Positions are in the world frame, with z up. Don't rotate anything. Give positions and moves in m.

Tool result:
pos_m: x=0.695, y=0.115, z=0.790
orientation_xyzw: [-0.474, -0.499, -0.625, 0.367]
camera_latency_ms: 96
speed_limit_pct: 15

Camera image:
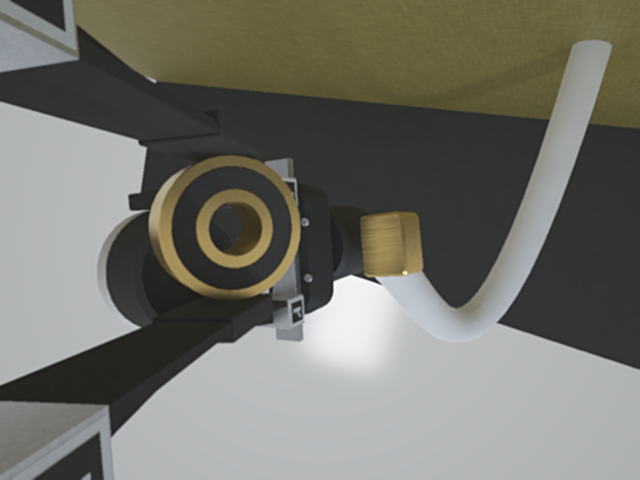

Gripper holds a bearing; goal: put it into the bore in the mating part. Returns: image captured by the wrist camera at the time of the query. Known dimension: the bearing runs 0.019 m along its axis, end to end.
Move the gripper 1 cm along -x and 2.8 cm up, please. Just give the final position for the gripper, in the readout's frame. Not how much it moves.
x=0.685, y=0.115, z=0.818
